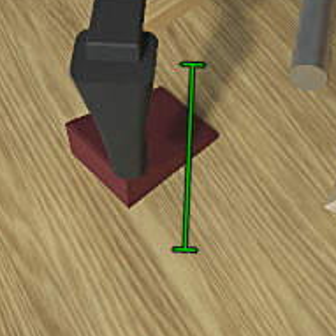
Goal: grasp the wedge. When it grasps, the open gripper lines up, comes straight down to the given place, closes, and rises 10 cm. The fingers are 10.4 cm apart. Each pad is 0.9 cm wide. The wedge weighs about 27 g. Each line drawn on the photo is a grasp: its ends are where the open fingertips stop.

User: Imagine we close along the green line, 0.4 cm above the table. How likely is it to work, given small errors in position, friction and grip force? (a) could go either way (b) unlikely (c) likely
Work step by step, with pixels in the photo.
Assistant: Open fingertips: (184, 249) and (192, 64)
Way in: clear.
The fingers overlap it by 0.8 cm from their tips.
They meet a corner or a slope.
That's too steep for friction to hold.
Answer: b
